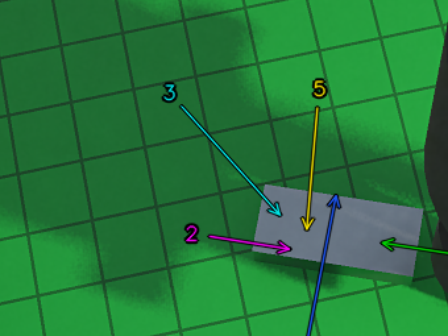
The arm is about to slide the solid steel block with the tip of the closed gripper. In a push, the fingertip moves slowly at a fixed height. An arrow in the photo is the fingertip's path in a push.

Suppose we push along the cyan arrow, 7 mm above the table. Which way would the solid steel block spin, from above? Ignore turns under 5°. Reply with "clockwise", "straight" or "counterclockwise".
counterclockwise
